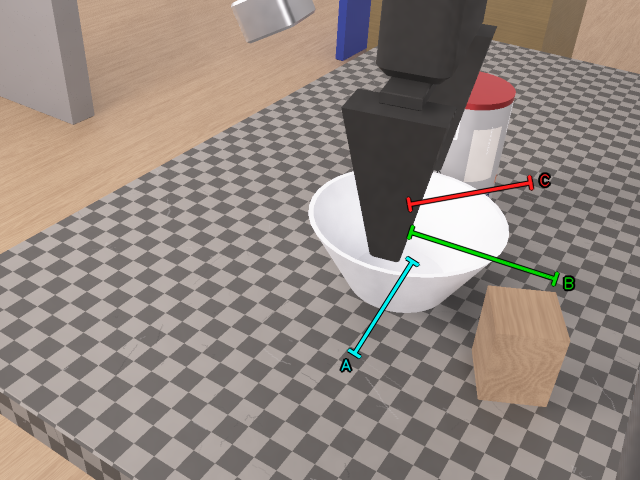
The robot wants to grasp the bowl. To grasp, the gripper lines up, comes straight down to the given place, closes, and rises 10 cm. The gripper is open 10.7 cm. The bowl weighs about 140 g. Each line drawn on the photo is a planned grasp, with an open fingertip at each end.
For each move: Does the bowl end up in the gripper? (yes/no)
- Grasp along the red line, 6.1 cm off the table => no
